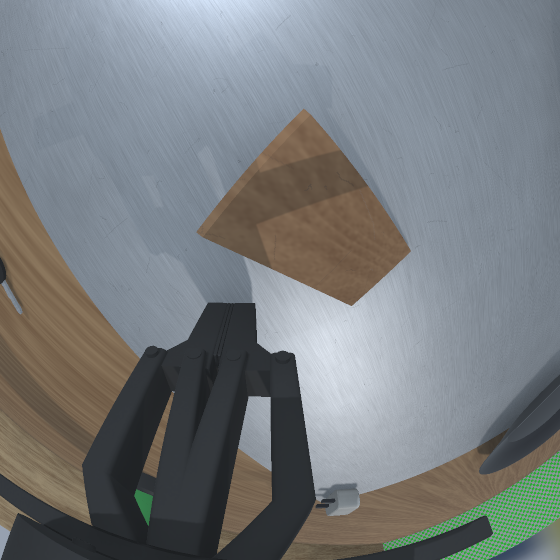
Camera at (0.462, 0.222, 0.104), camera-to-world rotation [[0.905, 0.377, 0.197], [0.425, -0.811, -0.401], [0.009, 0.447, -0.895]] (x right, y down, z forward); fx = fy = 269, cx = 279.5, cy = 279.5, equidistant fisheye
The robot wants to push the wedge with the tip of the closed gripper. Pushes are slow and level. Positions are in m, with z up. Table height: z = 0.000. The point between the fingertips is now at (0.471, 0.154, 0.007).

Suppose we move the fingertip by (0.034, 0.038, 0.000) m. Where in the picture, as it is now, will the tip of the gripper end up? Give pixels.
(345, 273)

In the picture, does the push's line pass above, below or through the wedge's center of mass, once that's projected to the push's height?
Below it

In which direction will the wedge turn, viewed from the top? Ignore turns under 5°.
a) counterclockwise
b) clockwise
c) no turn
a

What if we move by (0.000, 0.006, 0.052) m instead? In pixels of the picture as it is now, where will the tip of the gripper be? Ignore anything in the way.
(215, 403)

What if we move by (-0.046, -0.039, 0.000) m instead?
(127, 336)
